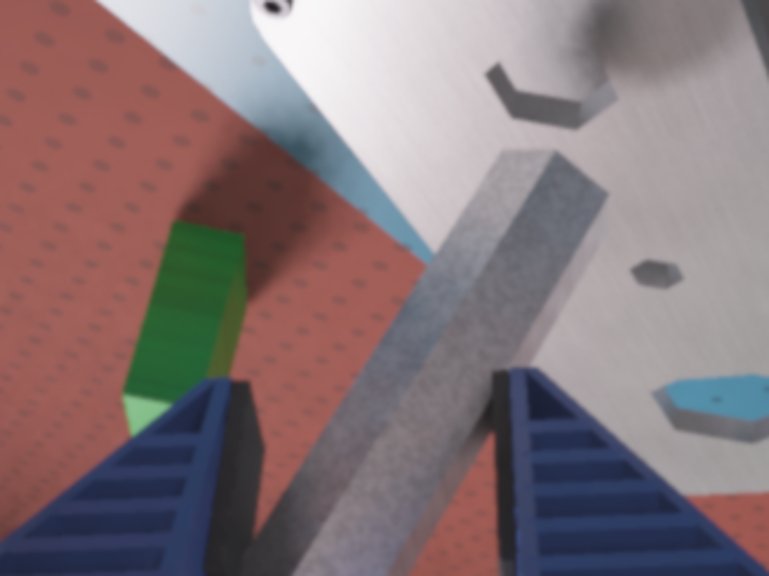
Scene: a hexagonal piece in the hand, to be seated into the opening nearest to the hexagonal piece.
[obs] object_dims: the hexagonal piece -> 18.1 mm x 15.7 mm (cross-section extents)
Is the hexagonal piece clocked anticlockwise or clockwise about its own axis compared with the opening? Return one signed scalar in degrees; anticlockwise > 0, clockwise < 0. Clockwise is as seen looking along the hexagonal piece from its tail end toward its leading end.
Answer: -23
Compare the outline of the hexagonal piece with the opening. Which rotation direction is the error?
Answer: Clockwise
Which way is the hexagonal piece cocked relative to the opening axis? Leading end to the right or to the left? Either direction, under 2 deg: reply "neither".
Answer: right
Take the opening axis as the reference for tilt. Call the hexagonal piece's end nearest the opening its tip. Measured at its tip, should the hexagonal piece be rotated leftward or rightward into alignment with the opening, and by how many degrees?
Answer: Leftward, 19°
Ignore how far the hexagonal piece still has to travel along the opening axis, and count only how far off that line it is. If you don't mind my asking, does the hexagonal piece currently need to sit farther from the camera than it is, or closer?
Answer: closer
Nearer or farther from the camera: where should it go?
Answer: nearer
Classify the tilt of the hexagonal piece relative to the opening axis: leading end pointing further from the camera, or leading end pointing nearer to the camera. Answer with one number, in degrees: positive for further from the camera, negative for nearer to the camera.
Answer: -2
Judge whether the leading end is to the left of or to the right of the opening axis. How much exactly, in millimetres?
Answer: 2.7 mm right
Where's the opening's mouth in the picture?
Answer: (551, 86)
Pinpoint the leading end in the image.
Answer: (554, 192)
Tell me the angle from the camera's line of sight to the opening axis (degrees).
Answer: 50
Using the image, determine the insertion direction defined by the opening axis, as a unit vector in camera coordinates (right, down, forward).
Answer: [0.14, -0.90, 0.40]
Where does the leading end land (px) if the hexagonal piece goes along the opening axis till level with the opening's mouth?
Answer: (567, 109)
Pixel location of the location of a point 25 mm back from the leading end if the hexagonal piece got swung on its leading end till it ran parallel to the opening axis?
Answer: (528, 356)
